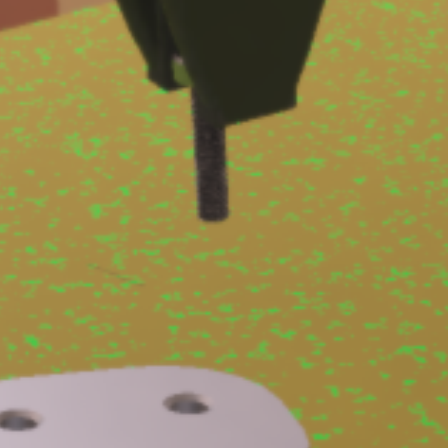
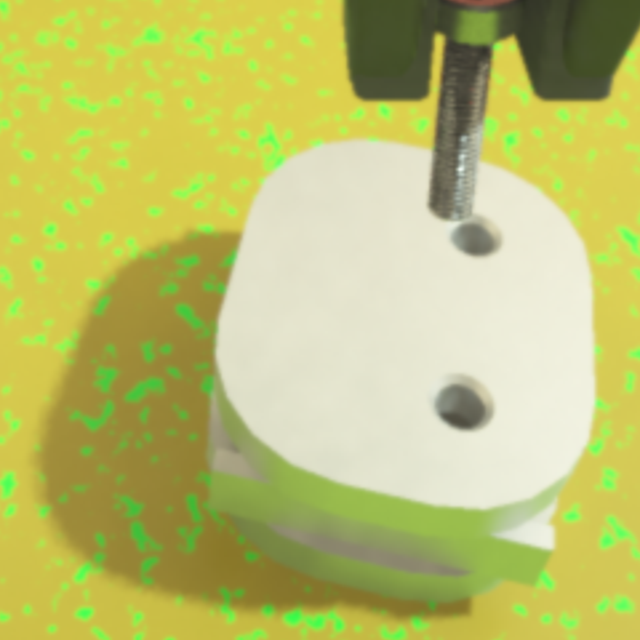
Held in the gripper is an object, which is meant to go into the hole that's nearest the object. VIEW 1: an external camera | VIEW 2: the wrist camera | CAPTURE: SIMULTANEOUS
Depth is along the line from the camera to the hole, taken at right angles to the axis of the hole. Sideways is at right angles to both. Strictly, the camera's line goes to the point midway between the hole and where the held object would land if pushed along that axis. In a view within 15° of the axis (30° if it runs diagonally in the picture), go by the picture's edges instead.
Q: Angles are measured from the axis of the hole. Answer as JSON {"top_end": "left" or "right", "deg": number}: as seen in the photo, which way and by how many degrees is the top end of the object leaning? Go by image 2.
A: {"top_end": "left", "deg": 7}
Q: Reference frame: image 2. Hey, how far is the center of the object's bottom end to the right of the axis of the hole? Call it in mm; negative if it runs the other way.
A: -7.6
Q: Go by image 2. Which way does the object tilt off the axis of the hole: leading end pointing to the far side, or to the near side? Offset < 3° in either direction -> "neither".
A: near side
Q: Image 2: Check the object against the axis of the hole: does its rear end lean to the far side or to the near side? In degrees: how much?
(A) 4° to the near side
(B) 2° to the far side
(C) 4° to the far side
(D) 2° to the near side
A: C
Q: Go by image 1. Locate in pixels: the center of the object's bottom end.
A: (213, 216)
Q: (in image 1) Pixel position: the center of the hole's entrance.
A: (189, 403)
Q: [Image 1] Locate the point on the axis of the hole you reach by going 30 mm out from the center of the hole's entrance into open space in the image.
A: (190, 233)
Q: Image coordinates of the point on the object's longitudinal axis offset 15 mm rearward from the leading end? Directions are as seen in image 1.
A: (208, 129)
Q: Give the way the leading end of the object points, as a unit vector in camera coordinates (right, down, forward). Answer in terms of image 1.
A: [0.16, 0.88, 0.45]
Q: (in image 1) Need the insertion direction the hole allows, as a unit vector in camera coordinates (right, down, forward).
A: [0.08, 0.93, 0.36]
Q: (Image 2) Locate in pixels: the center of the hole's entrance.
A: (461, 402)
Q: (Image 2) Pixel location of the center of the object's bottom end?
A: (450, 207)
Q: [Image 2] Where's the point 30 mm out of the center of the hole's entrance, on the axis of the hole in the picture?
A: (513, 247)
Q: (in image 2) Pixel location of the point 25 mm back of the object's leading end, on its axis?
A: (472, 8)
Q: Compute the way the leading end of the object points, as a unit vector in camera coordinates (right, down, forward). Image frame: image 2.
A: [0.00, 0.84, 0.54]
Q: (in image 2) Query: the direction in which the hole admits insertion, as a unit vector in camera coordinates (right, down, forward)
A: [-0.08, 0.78, 0.63]
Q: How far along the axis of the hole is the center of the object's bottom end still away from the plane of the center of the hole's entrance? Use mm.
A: 35.5 mm
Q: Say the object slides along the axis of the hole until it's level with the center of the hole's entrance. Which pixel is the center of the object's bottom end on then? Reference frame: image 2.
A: (398, 397)
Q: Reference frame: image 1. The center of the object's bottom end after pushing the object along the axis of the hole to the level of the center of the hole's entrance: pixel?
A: (211, 422)
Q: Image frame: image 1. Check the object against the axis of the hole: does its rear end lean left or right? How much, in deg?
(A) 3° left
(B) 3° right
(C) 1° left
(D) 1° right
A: A
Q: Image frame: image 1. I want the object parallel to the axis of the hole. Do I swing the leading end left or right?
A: left
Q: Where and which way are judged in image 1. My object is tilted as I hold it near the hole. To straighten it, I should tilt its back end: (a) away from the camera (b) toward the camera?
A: a
